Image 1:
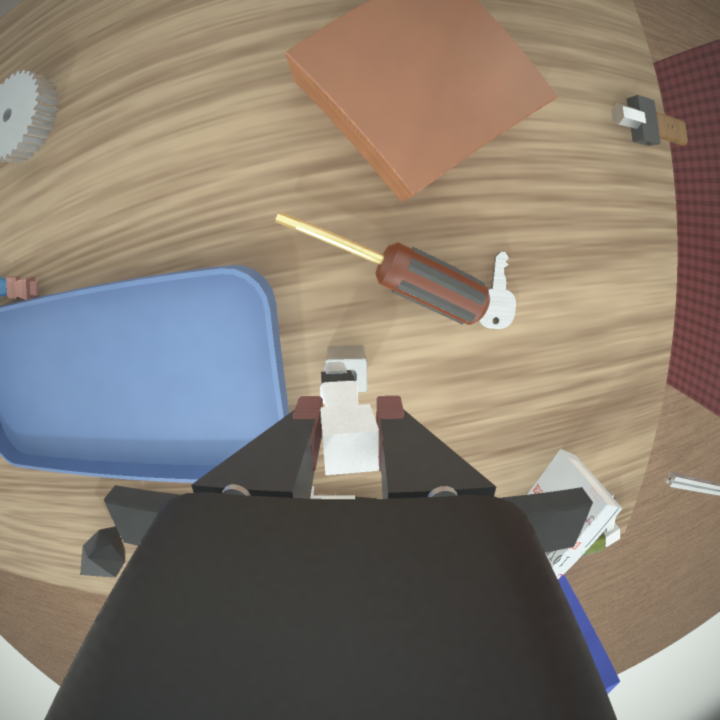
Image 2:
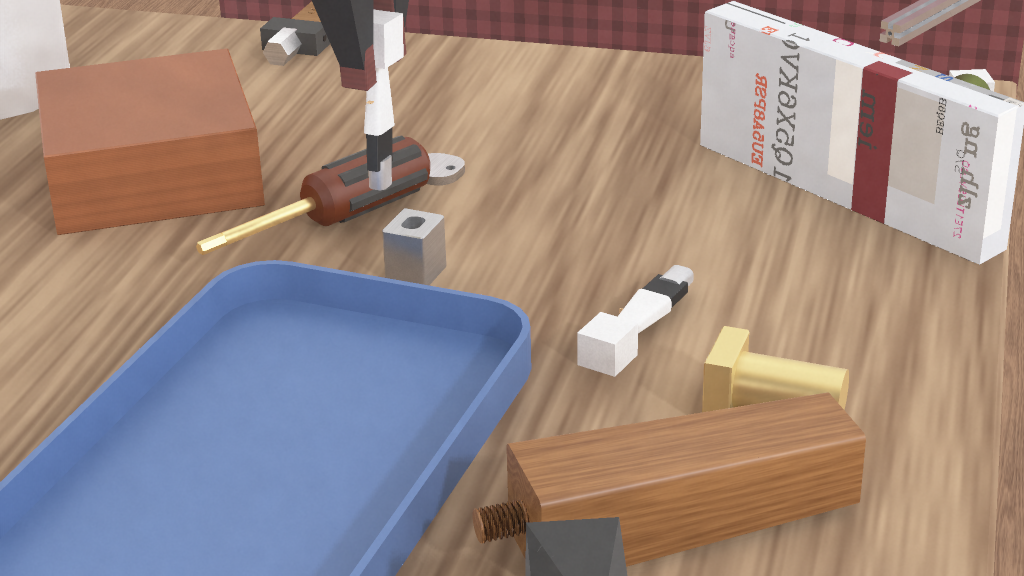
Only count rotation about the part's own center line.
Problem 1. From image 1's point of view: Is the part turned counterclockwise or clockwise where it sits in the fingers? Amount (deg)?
0 degrees
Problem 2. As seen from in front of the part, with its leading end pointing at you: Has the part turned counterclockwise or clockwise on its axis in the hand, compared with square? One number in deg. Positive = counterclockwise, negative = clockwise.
0
